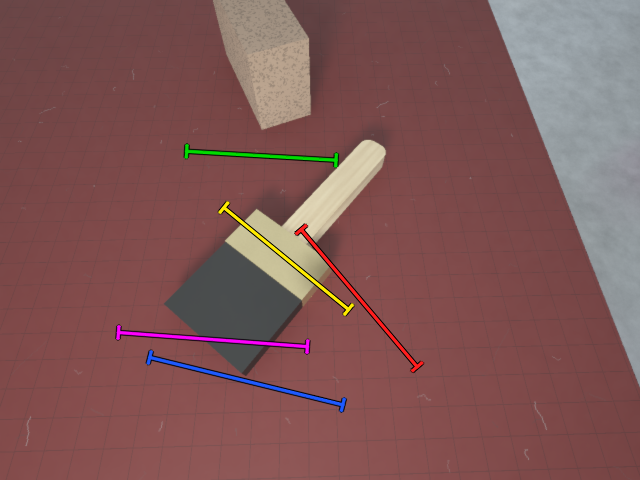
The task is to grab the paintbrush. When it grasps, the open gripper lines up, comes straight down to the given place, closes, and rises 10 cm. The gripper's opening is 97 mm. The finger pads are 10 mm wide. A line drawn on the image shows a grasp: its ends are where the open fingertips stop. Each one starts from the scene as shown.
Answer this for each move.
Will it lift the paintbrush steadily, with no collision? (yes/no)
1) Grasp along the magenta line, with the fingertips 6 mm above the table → no
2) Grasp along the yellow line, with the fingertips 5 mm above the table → yes
